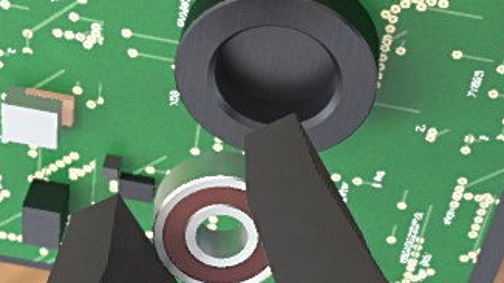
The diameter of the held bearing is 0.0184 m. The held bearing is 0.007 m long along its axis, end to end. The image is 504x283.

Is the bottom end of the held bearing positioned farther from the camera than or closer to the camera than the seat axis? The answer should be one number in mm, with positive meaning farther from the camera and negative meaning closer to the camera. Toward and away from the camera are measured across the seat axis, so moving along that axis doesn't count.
3
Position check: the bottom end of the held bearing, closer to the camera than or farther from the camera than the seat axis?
farther
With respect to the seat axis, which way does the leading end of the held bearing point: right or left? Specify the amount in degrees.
6.0° left
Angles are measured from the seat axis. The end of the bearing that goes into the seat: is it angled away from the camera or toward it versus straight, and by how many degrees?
Away from the camera, 12.0°
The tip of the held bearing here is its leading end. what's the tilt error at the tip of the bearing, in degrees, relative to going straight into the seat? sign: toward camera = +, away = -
-12.0°
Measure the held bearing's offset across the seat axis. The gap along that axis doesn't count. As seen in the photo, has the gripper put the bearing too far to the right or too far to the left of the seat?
It has put it too far to the left.
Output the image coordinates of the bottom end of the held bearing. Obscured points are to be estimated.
[221, 209]
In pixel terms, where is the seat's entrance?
[274, 81]
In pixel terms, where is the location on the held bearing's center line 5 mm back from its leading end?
[221, 229]
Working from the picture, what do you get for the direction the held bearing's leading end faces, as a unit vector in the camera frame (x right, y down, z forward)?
[-0.01, -0.52, 0.85]
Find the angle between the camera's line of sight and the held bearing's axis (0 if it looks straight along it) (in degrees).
32.4
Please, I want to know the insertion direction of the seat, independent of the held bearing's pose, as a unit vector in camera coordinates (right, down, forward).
[0.13, -0.67, 0.73]
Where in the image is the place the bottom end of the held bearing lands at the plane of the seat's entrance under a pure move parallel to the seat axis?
[245, 91]
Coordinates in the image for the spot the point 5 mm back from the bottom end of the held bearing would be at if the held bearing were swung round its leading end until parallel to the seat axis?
[216, 234]
